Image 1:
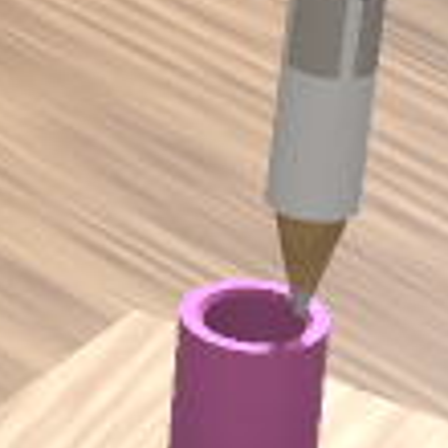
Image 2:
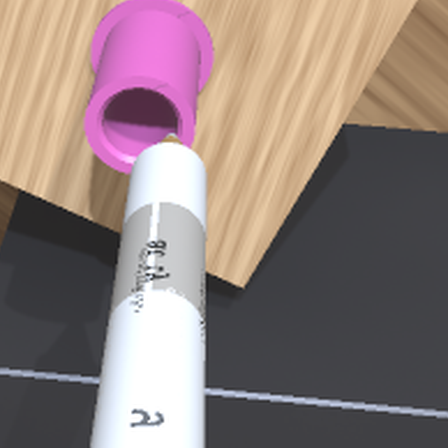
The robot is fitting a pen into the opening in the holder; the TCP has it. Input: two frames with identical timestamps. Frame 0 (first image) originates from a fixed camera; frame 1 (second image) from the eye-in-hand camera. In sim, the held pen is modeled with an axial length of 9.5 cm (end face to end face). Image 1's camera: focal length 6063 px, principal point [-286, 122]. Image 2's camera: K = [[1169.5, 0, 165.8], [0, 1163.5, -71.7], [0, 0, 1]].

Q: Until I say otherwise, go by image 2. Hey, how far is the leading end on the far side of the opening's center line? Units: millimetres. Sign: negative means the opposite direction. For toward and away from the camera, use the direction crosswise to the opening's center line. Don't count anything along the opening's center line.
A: 0
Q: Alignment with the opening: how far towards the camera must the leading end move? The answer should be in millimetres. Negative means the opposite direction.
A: 0
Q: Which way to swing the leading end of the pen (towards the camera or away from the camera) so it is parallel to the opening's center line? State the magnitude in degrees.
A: Towards, 4°
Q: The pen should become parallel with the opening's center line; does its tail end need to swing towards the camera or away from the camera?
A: Away
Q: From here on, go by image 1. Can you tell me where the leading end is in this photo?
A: [299, 313]
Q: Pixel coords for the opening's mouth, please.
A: [254, 315]
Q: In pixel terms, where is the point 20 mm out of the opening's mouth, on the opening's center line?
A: [270, 144]
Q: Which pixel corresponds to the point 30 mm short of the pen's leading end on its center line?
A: [331, 47]
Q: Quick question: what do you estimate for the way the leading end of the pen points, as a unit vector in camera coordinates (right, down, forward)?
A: [-0.07, 0.91, 0.40]
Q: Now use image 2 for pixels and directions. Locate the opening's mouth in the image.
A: [139, 126]
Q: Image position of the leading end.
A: [171, 135]
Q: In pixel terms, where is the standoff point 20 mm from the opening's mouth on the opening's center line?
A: [126, 202]
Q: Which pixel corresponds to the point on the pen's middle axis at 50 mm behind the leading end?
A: [154, 350]
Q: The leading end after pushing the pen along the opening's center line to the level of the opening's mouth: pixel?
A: [172, 131]
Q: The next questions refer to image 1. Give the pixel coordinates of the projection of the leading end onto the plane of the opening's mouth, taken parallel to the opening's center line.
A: [298, 323]
